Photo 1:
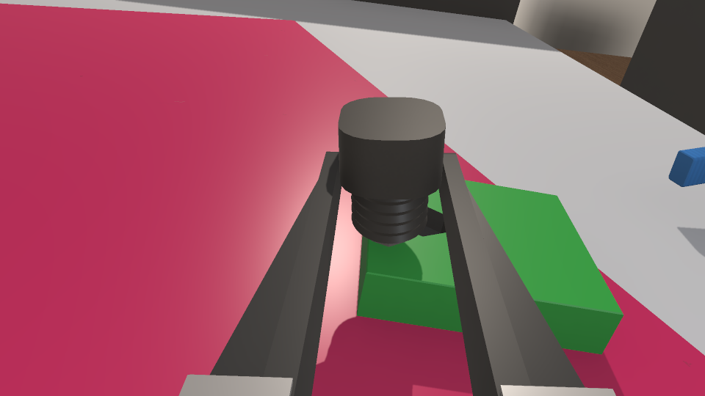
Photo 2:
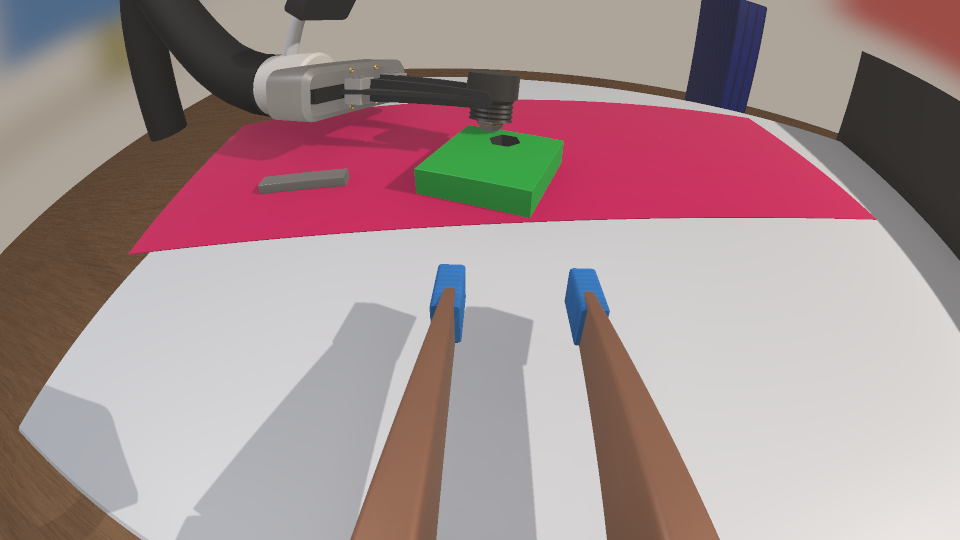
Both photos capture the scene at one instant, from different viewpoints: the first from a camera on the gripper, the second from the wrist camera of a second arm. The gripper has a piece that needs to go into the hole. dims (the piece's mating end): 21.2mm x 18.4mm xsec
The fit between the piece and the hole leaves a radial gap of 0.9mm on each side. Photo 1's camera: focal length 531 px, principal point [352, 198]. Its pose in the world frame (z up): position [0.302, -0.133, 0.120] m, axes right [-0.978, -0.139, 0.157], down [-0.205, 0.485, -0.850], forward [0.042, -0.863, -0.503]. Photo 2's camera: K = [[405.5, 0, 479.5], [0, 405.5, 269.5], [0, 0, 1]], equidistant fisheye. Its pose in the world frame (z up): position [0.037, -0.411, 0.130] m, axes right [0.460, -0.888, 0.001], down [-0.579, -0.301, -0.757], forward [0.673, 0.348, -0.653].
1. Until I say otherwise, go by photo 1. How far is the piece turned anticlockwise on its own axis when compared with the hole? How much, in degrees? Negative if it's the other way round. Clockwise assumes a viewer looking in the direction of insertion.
0
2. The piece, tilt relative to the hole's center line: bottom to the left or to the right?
right
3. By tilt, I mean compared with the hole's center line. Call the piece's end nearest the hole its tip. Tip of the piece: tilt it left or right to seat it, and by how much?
Left by 10°
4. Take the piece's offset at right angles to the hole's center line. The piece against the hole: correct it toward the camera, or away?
away
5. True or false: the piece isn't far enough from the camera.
True
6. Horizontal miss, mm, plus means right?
-9 mm
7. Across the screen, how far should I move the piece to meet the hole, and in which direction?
9 mm to the right
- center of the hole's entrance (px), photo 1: [420, 218]
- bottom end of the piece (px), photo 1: [388, 236]
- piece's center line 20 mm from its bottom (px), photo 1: [389, 184]
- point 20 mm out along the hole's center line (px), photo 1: [433, 171]
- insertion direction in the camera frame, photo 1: [-0.16, 0.85, 0.50]
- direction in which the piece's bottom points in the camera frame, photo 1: [0.01, 0.87, 0.49]
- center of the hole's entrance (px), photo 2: [504, 140]
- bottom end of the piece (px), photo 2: [489, 130]
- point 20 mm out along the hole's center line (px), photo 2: [505, 114]
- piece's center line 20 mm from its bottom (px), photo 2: [491, 104]
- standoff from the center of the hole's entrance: 0.1 cm
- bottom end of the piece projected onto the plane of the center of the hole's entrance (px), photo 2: [489, 131]
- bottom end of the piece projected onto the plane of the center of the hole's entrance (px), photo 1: [388, 238]
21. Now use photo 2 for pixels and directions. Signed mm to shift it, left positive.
-11 mm
